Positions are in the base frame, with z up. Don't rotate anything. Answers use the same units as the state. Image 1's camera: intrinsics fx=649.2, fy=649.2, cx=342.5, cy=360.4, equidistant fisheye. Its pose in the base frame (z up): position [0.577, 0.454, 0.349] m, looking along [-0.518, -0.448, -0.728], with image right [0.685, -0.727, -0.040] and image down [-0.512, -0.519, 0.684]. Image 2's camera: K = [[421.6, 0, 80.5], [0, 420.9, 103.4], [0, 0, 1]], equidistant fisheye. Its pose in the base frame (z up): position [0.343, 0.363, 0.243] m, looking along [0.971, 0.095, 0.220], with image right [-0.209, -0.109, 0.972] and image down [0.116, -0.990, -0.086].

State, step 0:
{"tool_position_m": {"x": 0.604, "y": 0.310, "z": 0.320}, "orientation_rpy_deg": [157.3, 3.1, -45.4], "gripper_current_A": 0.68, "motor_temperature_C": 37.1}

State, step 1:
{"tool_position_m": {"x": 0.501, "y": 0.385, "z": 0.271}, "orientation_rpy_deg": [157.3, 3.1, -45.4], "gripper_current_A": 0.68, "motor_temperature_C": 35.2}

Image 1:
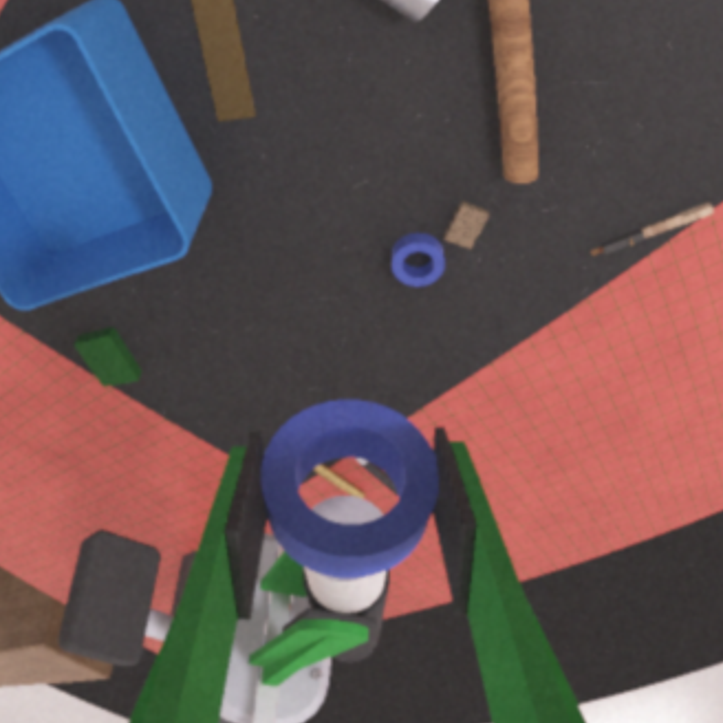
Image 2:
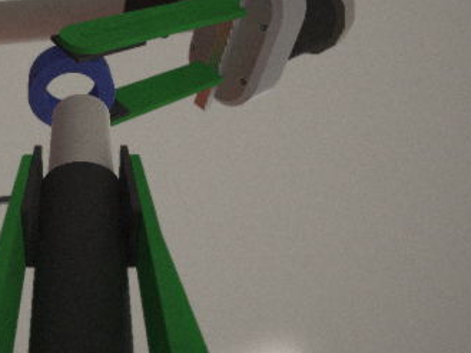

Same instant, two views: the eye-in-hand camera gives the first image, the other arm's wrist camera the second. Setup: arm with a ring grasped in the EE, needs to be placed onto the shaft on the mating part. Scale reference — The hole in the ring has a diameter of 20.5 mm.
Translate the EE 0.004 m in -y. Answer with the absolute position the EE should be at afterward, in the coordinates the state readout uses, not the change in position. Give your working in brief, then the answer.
Now at {"x": 0.501, "y": 0.385, "z": 0.271}
Move by {"x": 0.000, "y": -0.004, "z": 0.000}
x: 0.501 + 0.000 = 0.501
y: 0.385 - 0.004 = 0.381
z: 0.271 + 0.000 = 0.271
So: {"x": 0.501, "y": 0.381, "z": 0.271}
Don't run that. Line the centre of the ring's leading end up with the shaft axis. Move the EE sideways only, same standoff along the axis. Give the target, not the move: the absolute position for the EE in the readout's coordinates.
{"x": 0.500, "y": 0.385, "z": 0.274}
